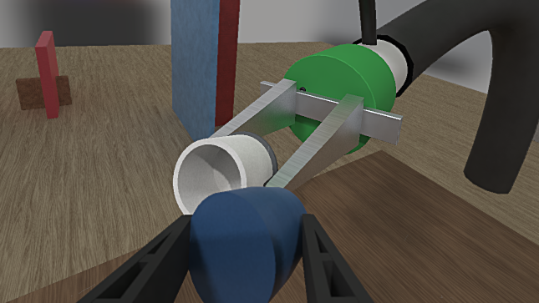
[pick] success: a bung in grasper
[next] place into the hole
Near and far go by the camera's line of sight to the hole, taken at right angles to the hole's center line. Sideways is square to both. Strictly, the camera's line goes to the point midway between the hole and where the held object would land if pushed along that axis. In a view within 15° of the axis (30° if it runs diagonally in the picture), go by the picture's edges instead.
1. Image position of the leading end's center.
(278, 223)
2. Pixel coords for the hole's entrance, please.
(208, 182)
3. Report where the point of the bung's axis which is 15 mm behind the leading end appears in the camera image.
(251, 239)
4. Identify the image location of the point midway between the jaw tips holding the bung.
(247, 236)
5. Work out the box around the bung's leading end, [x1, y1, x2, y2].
[250, 187, 310, 263]
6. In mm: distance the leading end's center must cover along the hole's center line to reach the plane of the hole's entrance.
3.3 mm
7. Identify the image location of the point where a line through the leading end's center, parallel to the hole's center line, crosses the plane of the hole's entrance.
(281, 220)
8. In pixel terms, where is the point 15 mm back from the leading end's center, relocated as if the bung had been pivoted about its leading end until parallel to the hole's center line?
(260, 243)
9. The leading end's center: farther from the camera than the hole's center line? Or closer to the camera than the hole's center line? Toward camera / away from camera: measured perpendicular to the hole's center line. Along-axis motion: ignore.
Closer
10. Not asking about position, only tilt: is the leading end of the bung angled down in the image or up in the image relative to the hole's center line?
Down
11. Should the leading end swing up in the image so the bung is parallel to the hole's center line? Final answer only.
Yes
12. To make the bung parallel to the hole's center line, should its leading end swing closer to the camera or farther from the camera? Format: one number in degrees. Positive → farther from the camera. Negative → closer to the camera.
8
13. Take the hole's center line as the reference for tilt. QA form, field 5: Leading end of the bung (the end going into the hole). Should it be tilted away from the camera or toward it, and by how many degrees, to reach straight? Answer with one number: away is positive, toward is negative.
8°
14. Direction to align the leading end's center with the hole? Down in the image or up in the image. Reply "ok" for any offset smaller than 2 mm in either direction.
Up
